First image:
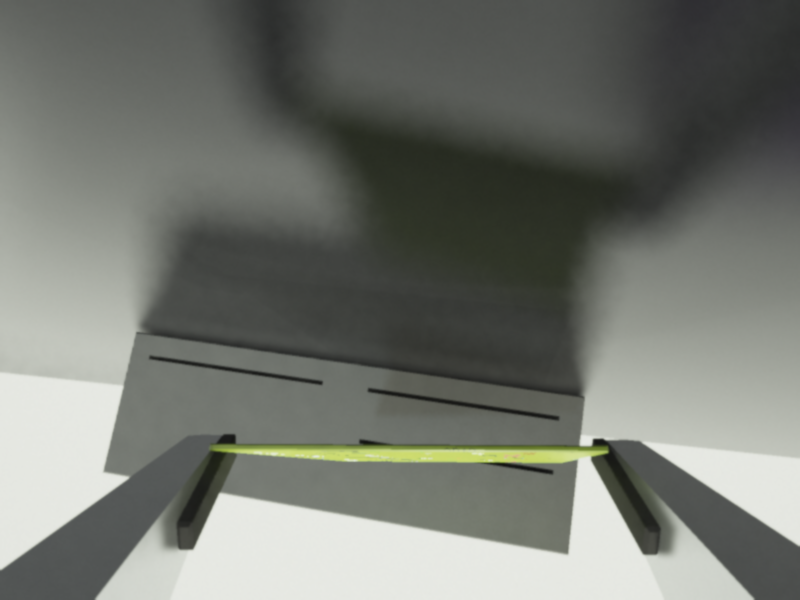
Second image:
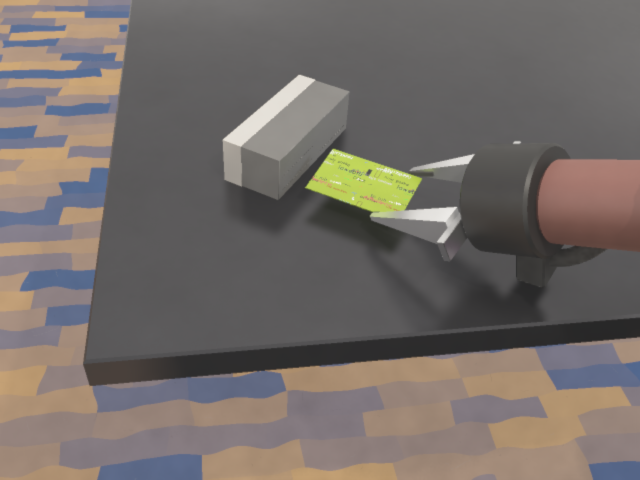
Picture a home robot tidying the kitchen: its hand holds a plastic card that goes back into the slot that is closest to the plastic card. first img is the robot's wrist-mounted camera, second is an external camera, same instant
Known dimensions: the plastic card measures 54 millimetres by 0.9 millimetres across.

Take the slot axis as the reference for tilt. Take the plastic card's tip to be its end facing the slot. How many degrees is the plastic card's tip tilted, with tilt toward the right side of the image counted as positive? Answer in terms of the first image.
2°
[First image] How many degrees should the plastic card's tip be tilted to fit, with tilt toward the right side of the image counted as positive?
-2°
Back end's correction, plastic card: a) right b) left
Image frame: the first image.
a
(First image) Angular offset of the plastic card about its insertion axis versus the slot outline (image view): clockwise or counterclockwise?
counterclockwise
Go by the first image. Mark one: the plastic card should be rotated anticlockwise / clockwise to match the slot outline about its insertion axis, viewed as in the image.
clockwise
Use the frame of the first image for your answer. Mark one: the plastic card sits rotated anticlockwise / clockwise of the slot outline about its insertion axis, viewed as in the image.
anticlockwise
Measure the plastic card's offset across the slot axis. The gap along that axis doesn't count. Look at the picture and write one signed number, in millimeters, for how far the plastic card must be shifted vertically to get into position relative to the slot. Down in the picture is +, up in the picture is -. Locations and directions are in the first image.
-1.2 mm
